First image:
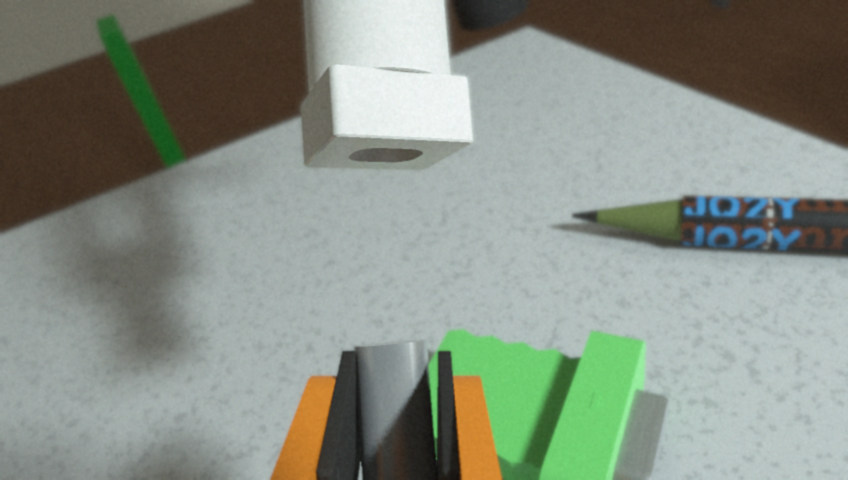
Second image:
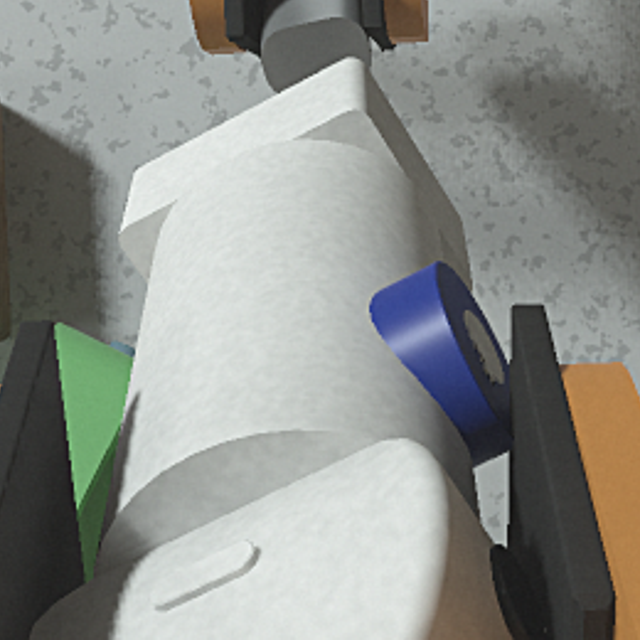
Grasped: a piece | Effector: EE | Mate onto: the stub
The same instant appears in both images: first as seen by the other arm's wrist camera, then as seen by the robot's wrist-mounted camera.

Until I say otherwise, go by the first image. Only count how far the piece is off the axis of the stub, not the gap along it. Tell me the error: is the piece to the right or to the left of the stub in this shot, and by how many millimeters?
To the right, 1.4 millimeters
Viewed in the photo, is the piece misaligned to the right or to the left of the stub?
Right
